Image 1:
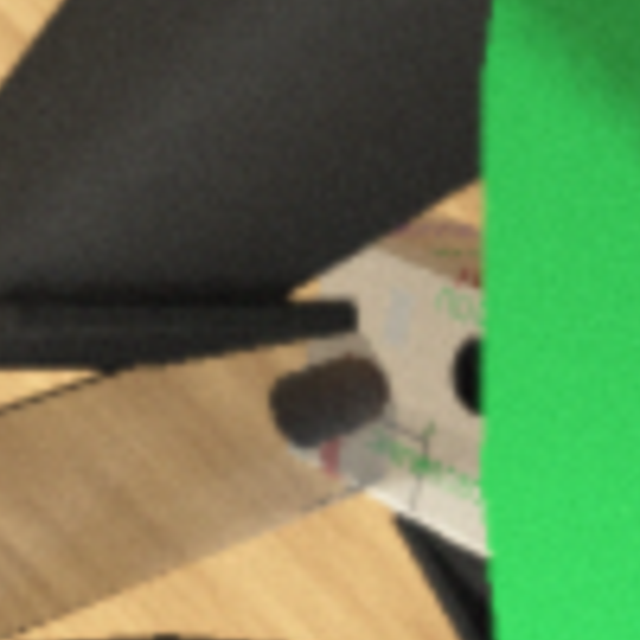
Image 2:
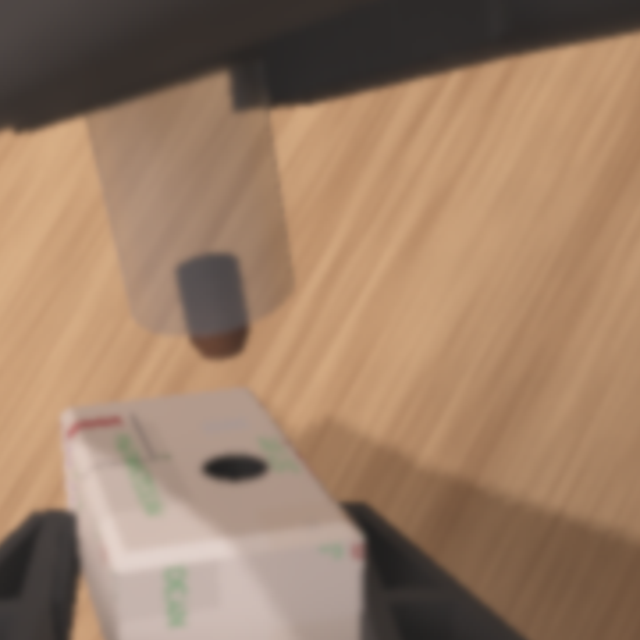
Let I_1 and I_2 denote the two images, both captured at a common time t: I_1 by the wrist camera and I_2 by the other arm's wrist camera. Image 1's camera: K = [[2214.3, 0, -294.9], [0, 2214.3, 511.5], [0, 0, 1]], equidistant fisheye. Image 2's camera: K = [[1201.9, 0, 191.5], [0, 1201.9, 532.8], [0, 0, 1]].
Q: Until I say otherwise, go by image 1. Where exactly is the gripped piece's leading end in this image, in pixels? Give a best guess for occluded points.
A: (369, 384)
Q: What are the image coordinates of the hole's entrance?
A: (481, 375)
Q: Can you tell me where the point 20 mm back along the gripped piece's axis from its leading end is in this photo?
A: (191, 451)
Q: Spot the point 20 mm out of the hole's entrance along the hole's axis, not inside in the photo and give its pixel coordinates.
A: (308, 387)
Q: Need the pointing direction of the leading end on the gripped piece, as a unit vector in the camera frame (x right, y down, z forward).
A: [0.84, -0.28, 0.47]
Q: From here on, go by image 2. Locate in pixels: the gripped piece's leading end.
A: (222, 349)
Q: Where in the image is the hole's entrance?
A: (235, 467)
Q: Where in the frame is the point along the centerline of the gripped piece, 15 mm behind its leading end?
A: (193, 198)
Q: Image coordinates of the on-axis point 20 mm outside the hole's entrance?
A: (231, 267)
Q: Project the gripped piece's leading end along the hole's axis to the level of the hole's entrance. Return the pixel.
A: (225, 462)
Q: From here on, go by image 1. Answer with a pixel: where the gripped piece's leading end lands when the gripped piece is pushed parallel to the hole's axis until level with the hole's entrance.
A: (468, 378)
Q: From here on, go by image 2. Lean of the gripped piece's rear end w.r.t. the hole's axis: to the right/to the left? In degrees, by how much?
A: 9 deg left
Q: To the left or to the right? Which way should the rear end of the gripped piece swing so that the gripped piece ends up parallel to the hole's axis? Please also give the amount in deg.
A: 9 deg right
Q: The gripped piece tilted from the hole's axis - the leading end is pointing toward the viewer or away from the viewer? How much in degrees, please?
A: 8 deg away
